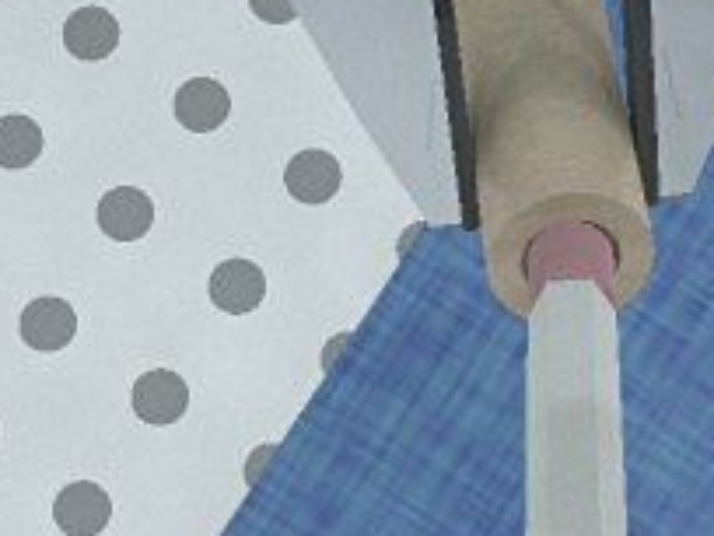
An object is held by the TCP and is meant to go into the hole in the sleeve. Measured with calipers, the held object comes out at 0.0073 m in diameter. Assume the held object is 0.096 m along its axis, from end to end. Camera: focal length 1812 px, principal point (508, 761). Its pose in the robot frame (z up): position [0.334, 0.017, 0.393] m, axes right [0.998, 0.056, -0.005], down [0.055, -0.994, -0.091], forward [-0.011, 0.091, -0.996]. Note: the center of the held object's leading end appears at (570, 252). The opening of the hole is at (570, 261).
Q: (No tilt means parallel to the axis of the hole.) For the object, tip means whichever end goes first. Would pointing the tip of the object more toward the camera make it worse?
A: No

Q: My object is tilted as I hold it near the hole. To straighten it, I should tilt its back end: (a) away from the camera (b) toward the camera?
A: a

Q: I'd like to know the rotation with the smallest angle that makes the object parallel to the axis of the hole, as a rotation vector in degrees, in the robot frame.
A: [9, 4, 5]

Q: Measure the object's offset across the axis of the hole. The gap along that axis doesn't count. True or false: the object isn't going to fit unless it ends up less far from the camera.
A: False

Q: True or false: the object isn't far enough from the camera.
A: True

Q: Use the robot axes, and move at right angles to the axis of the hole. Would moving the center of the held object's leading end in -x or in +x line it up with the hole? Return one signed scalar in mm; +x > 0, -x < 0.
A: 0.2

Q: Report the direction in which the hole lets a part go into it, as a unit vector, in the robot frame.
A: [-0.15, 0.87, -0.47]

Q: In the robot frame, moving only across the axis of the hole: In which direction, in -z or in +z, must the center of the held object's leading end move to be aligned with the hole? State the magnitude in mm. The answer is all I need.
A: -z, 1.4 mm

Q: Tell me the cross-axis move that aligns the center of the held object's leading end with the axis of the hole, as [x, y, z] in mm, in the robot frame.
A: [0.2, -0.7, -1.4]
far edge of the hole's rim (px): (577, 299)
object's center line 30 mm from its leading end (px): (574, 465)
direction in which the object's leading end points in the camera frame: [0.01, -0.73, 0.69]
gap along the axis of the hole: 0.7 mm
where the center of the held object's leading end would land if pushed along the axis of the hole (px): (569, 247)
